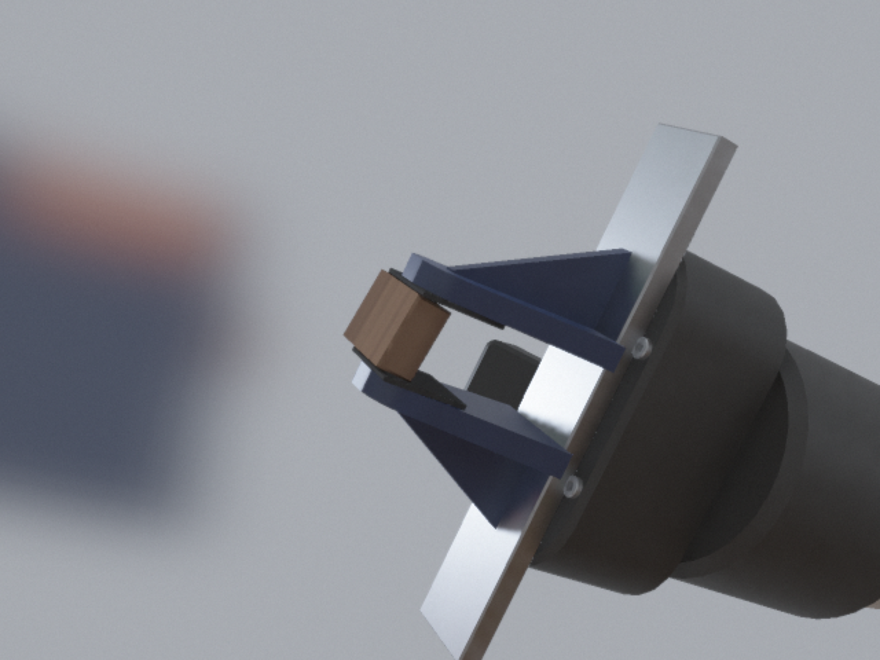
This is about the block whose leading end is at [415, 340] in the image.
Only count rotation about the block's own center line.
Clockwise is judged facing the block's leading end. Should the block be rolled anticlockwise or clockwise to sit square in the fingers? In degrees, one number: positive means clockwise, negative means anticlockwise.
-6

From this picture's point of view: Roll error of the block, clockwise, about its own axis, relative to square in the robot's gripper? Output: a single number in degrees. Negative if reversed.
6

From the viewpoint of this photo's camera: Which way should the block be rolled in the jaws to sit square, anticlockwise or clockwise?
Anticlockwise

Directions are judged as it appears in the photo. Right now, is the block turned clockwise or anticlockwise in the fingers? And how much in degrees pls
Clockwise, 6°

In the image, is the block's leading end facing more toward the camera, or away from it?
Toward
